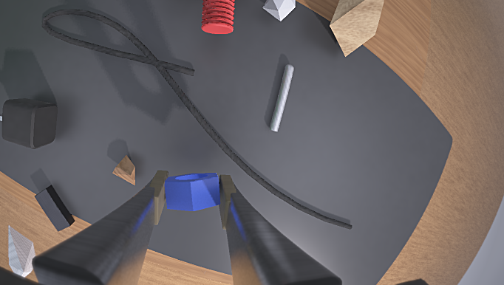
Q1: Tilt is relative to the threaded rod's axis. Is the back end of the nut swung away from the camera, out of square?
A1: No
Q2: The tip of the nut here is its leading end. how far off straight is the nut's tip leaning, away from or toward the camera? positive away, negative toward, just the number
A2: +12°
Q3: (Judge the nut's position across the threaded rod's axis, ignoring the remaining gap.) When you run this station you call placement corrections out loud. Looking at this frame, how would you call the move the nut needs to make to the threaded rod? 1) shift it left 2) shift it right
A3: 2
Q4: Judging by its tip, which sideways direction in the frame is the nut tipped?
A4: Left
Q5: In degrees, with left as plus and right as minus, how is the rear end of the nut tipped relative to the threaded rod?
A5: -10°
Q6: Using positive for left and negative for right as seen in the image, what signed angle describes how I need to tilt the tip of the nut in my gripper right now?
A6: -10°
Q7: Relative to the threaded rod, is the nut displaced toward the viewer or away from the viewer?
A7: Toward the viewer
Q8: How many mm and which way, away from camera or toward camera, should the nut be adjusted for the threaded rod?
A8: 4 mm away from the camera.
